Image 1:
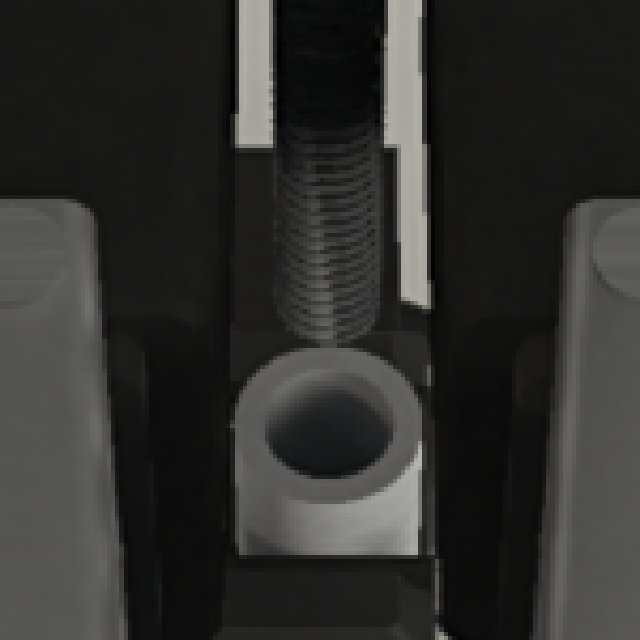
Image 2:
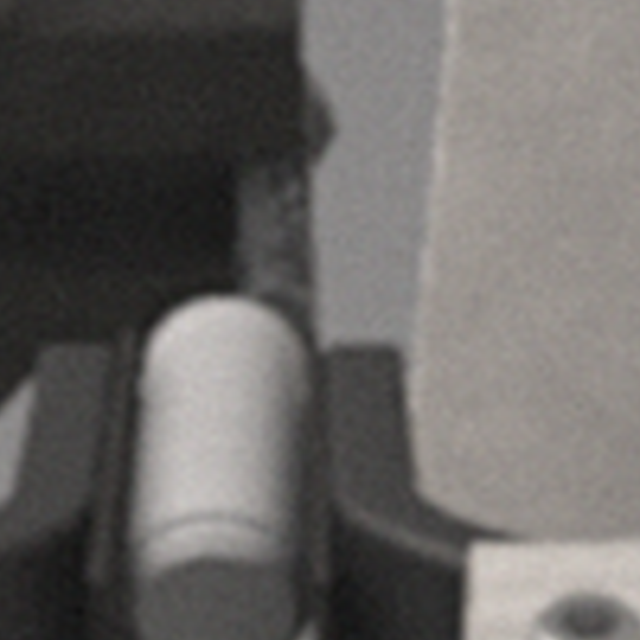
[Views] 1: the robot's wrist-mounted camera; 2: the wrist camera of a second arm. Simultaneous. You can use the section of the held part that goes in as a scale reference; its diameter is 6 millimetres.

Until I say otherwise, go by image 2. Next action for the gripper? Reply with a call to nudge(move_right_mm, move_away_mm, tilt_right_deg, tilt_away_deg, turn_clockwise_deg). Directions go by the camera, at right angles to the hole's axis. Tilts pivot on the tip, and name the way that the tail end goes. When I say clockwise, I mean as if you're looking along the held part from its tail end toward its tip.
nudge(-3.4, 0.1, 0, 0, 0)
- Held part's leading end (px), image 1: (327, 303)
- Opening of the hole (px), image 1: (328, 423)
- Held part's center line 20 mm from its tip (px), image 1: (329, 66)
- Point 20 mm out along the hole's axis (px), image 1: (328, 199)
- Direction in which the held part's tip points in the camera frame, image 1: [0.00, 0.74, 0.67]
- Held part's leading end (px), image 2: (276, 322)
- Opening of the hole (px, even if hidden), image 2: (226, 369)
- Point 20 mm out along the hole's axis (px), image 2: (232, 237)
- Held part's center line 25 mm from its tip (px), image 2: (276, 174)
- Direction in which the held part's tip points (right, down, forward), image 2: [0.02, 0.52, -0.85]
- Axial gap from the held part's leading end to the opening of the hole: 7 mm
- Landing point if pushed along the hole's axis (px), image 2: (276, 369)
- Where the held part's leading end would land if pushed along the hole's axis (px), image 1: (327, 373)
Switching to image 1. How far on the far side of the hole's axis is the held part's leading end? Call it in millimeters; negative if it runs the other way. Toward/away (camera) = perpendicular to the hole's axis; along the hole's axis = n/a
3
